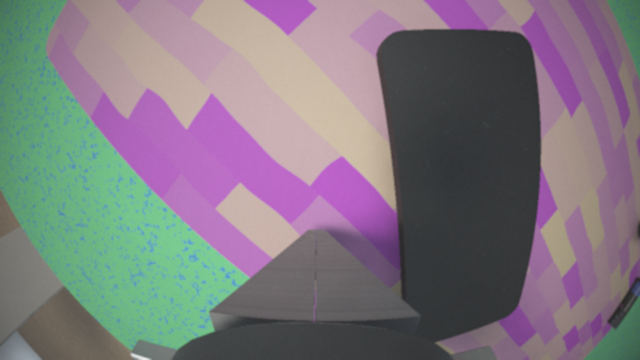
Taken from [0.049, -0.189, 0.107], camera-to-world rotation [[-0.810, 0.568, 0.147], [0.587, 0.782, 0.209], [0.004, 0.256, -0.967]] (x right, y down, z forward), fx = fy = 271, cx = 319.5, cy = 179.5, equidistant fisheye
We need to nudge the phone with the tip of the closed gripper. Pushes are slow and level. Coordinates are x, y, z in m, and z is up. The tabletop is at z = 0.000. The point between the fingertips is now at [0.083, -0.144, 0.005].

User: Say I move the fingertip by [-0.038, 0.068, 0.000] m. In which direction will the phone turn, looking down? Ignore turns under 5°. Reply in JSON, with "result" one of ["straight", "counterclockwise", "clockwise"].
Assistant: {"result": "counterclockwise"}

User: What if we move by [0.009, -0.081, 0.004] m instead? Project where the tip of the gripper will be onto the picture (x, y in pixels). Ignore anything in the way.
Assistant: [176, 106]

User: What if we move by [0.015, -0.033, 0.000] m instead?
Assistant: [239, 206]

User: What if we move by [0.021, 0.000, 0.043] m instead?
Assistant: [263, 338]

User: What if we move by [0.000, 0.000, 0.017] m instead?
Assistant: [315, 268]
